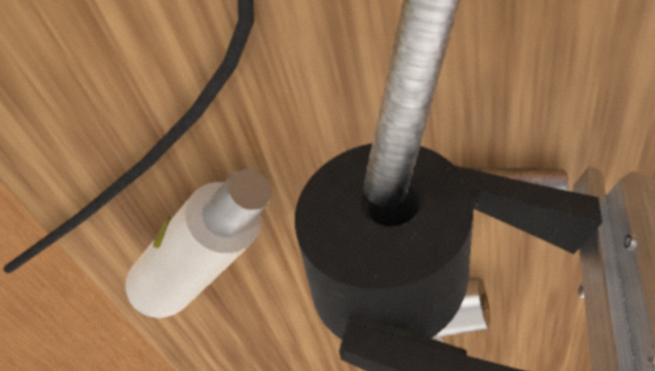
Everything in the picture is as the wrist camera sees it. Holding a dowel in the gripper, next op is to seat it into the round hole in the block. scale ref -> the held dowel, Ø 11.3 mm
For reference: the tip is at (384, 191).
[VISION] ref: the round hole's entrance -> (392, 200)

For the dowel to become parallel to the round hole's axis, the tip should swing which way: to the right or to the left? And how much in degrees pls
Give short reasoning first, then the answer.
Tip at (384, 191)
50 mm back along its center line: (424, 28)
If it were straight, that would be at (371, 28)
The difference has a component of 53.1 px to the right
At about 4.92 px/mm, that's 53.1 / 4.92 = 10.8 mm
Its back end leans asin(10.8 / 50) = 12° that way, so its tip points to the left
=> Right, 12 degrees

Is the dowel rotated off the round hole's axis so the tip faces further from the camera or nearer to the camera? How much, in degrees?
Nearer, 1 degree

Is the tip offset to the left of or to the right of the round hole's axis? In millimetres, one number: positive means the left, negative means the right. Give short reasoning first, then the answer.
Tip at (384, 191), round hole at (392, 200)
Gap along the axis ≈ 3.5 mm
Pushed straight in, it lands at (385, 199)
Its miss has a component of 7.1 px to the left
Scale that way ≈ 3.85 px/mm
Offset = 7.1 / 3.85 = 1.8 mm
=> 1.8
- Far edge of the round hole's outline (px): (391, 179)
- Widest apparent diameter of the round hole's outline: 55 px
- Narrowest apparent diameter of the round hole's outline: 44 px
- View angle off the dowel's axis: 42 degrees
